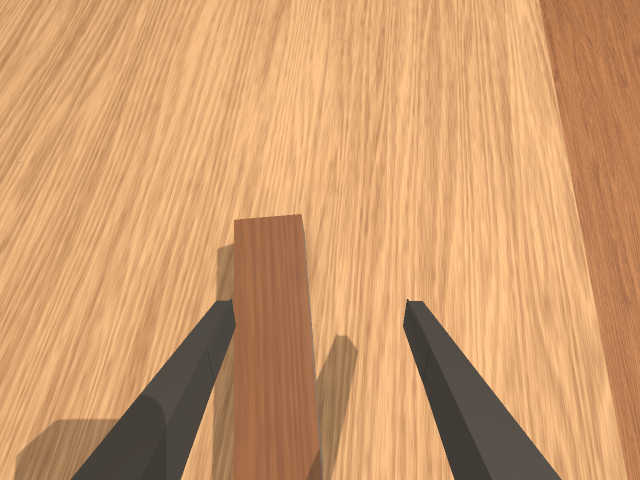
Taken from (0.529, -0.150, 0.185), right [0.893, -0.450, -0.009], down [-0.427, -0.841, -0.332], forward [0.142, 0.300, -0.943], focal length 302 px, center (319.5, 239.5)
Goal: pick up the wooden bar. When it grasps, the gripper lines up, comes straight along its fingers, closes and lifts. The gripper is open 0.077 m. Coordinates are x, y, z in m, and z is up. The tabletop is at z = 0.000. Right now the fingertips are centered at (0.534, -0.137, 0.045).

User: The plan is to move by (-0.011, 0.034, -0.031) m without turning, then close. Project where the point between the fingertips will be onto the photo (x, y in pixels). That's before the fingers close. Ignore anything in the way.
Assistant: (275, 274)

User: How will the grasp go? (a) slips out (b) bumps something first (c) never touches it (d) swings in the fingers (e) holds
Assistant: e

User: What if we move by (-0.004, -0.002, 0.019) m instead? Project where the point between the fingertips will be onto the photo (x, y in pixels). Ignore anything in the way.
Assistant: (311, 316)

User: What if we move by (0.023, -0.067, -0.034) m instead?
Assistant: (420, 420)
